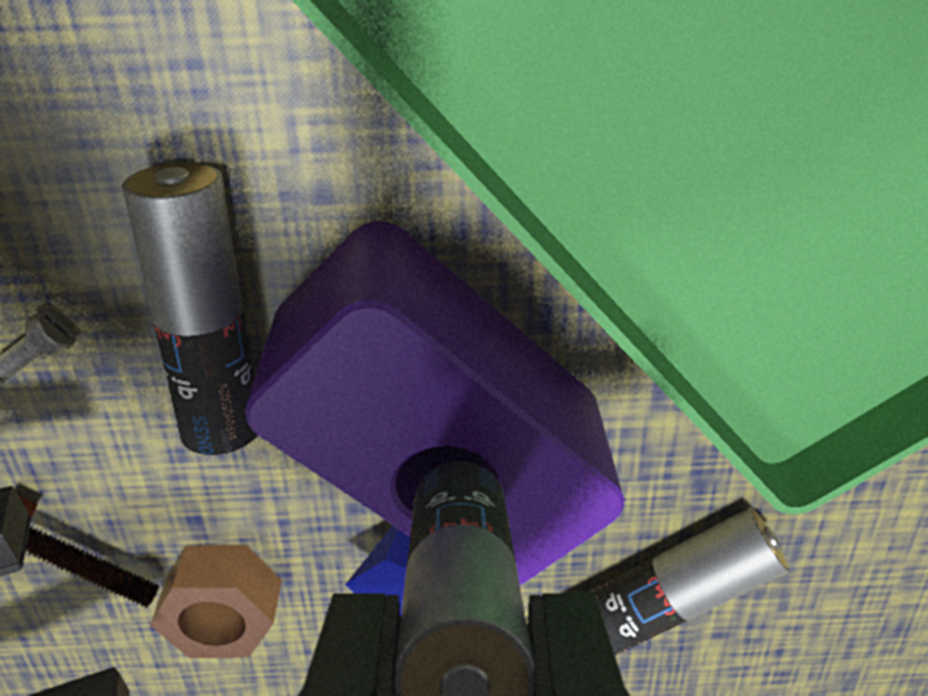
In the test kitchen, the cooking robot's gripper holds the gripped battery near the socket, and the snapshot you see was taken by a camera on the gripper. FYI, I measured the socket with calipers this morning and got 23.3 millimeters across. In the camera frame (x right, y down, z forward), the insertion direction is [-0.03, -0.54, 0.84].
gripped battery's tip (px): [459, 504]
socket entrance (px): [444, 487]
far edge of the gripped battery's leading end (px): [460, 547]
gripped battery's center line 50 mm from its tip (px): [462, 615]
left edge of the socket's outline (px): [395, 489]
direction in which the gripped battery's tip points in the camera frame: [-0.02, -0.20, 0.98]
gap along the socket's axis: 4.8 mm
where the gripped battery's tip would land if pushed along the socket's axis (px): [459, 490]
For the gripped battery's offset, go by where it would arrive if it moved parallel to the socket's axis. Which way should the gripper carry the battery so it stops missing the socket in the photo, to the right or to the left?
It should carry it to the left.
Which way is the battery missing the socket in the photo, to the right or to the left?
It's missing it to the right.
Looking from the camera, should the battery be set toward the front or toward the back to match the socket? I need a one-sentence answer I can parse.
It should be set toward the front.
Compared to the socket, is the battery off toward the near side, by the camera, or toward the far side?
Toward the far side, 0.8 mm.
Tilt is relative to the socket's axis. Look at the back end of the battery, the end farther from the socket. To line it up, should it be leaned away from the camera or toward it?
Away
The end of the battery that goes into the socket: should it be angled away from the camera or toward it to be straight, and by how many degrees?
Toward the camera, 22°
